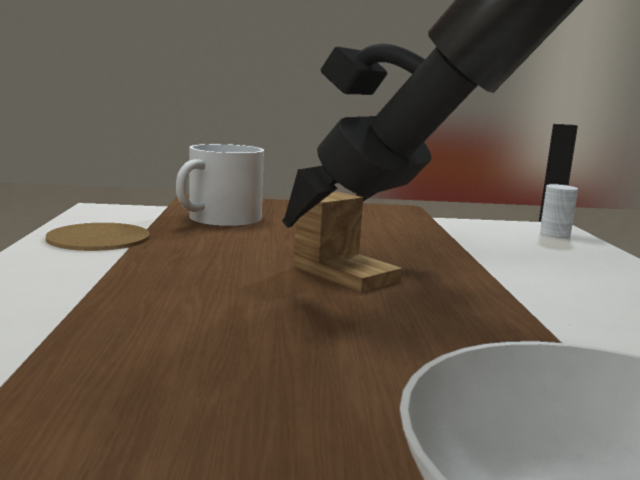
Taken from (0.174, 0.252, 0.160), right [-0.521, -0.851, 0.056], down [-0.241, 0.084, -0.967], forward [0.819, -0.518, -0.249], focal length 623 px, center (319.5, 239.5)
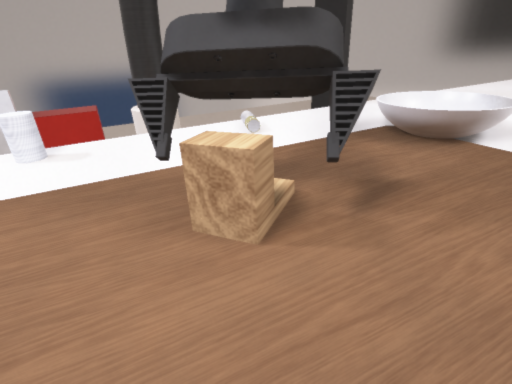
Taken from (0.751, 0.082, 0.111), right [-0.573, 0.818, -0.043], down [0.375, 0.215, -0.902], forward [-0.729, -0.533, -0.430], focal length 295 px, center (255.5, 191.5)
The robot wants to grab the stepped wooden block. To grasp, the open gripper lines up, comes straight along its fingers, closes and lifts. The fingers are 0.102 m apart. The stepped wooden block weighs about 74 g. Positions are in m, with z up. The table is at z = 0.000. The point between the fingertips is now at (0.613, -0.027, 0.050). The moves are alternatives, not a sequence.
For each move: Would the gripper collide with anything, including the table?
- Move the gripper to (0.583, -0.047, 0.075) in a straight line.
No
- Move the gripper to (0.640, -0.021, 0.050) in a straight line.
No
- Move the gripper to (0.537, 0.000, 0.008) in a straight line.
Yes
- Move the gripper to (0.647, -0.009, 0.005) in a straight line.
Yes
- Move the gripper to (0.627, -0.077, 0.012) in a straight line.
Yes
